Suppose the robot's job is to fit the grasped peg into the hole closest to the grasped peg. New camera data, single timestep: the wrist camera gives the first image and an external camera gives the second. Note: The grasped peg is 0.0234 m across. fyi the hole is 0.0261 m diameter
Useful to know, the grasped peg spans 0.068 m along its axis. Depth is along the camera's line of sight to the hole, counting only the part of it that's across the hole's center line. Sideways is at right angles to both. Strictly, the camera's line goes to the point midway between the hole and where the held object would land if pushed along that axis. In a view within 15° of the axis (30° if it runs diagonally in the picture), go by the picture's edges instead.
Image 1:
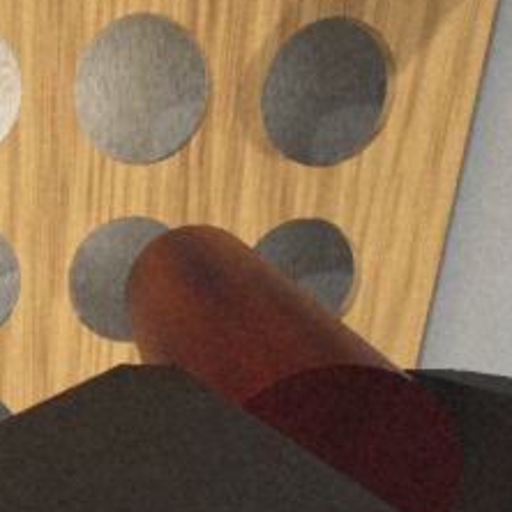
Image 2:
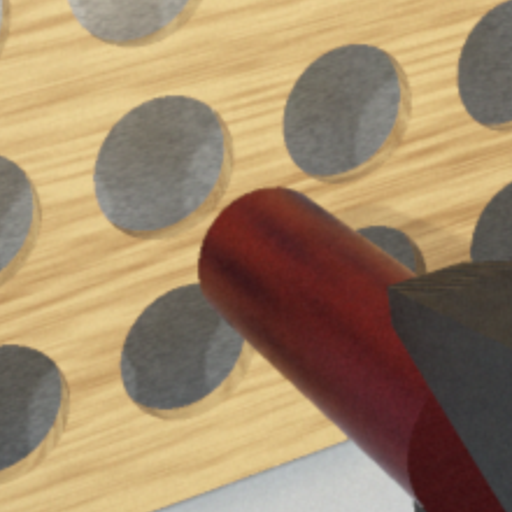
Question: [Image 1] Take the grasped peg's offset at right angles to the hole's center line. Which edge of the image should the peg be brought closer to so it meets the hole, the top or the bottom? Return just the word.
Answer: bottom
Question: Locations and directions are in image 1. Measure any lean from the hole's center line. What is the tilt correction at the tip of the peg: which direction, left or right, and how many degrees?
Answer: Left, 3°
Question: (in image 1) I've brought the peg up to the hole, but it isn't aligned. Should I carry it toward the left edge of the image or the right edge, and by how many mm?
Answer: The left edge, 6 mm
